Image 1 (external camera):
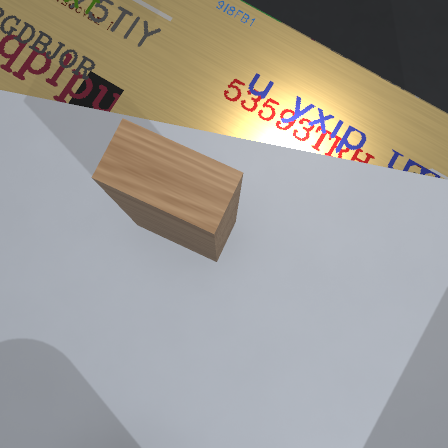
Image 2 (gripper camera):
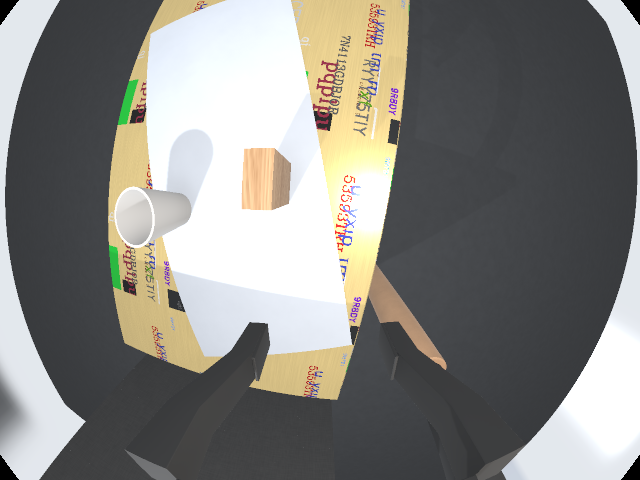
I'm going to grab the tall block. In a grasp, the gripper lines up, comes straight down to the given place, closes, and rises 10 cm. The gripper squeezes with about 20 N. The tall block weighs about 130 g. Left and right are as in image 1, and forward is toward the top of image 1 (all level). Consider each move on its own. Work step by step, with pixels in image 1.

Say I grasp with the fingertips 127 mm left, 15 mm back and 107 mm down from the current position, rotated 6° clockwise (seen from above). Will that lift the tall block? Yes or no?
Open fingertips: (100, 229) and (173, 102)
Their height above the table: 120 mm
Way in: clear.
The fingers overlap it by 7 mm from their tips.
Width at the pads: 30 mm
Once gripped, the pads press on it head-on.
Weight: about 130 g
Center of mass: (179, 204), 16 mm horizontally from the middle of where it's gripped
The pads can hold that.
Answer: Yes

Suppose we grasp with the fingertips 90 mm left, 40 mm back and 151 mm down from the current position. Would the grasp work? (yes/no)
Open fingertips: (196, 294) and (243, 176)
Their height above the table: 76 mm
Way in: clear.
The fingers overlap it by 51 mm from their tips.
Width at the pads: 31 mm
Once gripped, the pads press on it head-on.
Weight: about 130 g
Center of mass: (179, 204), 27 mm horizontally from the middle of where it's gripped
The pads can hold that.
Answer: yes
